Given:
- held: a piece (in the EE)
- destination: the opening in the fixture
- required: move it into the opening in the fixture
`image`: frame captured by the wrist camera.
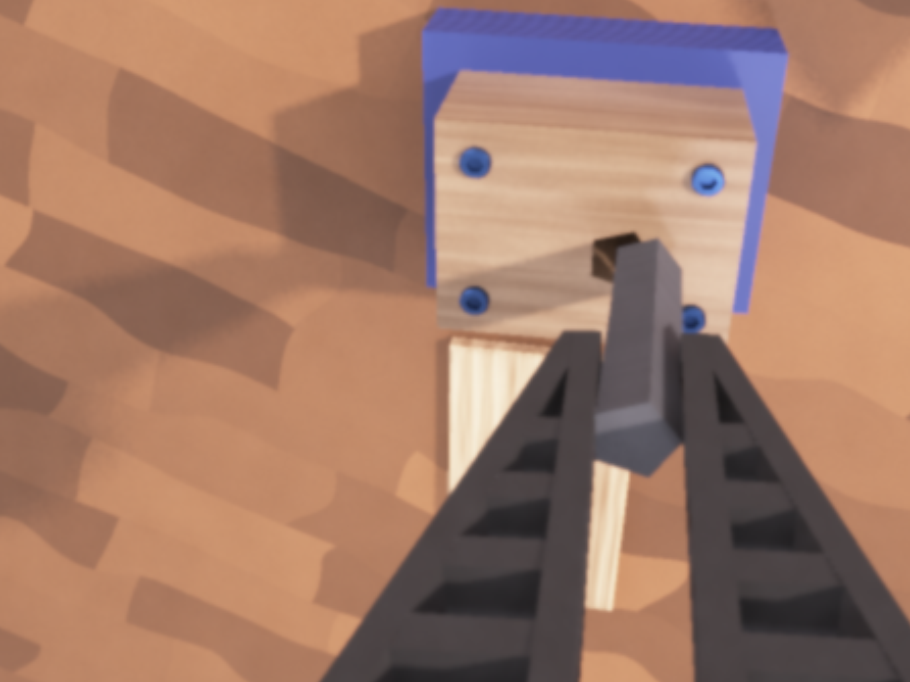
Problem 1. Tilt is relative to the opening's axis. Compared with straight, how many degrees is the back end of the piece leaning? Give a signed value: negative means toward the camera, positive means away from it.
-3.3°
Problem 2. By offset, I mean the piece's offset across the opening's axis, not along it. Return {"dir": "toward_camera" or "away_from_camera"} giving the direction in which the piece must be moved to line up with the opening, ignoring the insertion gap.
{"dir": "away_from_camera"}
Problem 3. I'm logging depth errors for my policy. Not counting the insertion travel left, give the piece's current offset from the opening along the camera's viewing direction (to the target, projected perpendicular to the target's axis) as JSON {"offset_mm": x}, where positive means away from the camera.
{"offset_mm": -1.2}
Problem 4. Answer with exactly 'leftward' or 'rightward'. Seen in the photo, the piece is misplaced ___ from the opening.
rightward
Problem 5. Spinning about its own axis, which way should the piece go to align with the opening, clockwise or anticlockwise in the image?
It should go clockwise.
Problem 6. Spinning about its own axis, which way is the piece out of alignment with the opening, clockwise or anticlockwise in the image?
It's out anticlockwise.
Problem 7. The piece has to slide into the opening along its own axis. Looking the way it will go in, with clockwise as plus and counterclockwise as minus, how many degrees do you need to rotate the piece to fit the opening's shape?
+4.2°
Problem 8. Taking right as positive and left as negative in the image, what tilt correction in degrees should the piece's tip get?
-1.9°
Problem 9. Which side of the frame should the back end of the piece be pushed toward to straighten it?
Right
